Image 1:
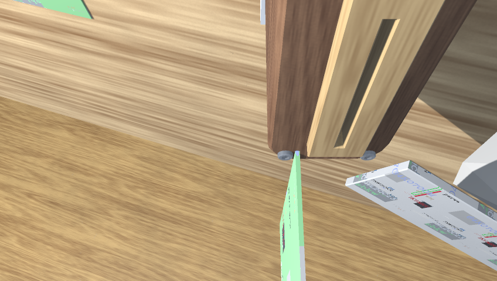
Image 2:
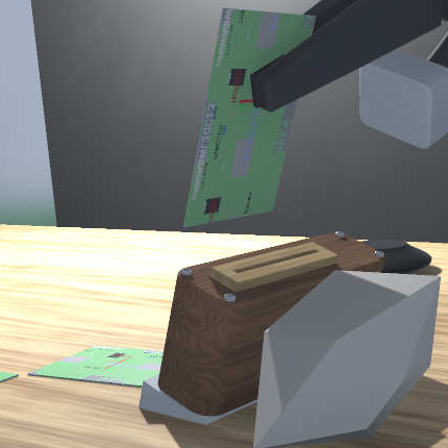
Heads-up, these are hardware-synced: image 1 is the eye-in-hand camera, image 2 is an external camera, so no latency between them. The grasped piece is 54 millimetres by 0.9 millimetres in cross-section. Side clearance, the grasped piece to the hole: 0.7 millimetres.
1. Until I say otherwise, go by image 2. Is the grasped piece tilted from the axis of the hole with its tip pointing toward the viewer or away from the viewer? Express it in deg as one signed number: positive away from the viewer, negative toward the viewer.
0

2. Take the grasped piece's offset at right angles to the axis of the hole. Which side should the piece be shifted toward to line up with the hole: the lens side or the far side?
the far side

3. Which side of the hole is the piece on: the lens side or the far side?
the lens side
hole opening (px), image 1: [359, 98]
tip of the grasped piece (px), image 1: [287, 193]
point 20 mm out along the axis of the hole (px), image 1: [368, 181]
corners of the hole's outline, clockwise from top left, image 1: [383, 20], [397, 20], [343, 147], [334, 147]
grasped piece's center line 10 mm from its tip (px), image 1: [289, 233]
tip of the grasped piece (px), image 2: [230, 218]
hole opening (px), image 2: [278, 260]
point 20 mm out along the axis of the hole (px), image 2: [288, 218]
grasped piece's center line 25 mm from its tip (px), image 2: [241, 162]
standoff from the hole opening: 16 mm
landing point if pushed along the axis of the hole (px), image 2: [223, 253]
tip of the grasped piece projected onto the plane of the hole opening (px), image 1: [285, 134]

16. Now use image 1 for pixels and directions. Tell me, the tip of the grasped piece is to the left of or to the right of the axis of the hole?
left

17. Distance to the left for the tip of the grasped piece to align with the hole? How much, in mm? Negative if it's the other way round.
-18

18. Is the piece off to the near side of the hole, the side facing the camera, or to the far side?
far
